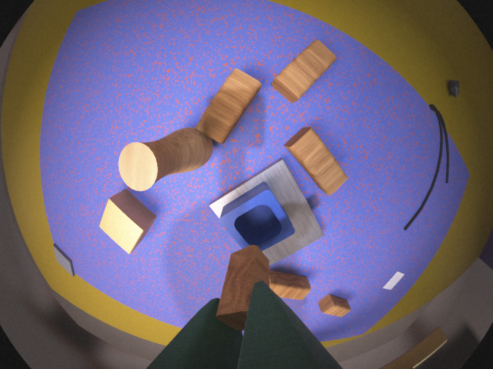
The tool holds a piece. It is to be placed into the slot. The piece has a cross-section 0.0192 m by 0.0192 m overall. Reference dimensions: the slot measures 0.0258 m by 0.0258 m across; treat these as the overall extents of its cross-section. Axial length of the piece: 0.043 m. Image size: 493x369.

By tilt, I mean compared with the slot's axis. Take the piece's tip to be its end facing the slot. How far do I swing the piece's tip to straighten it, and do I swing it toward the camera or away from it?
4°, away from the camera

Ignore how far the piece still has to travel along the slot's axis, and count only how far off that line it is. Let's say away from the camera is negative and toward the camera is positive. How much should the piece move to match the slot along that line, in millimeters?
+15 mm

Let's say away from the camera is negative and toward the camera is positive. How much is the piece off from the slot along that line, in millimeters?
-15 mm

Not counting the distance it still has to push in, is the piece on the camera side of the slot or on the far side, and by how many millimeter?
On the far side, 15 mm.

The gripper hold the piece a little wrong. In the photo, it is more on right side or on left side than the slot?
Left side

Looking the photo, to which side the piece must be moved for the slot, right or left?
Right

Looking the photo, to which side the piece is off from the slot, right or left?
Left

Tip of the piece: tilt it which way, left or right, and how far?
6° to the left

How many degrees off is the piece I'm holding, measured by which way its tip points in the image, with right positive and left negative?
6°
